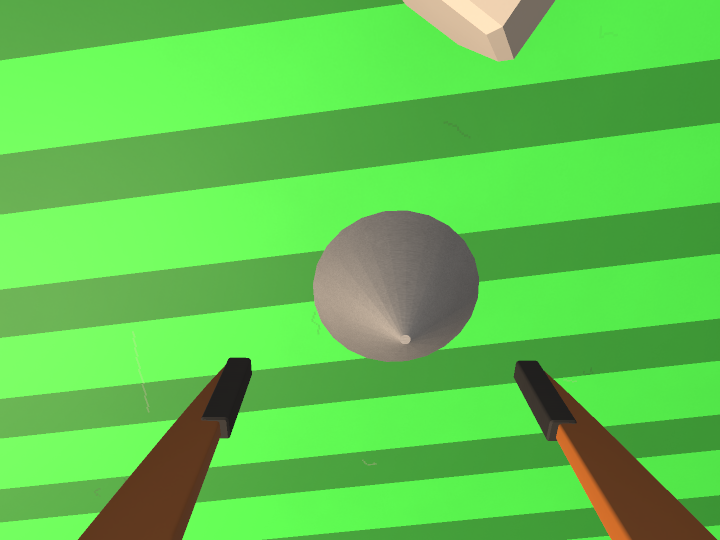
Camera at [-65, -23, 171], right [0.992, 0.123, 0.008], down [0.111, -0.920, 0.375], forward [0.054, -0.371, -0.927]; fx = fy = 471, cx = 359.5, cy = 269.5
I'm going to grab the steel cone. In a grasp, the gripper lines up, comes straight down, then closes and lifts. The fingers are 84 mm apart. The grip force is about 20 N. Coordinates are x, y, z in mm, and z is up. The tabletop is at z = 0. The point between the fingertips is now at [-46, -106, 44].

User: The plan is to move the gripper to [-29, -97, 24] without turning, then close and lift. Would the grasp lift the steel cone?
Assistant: No
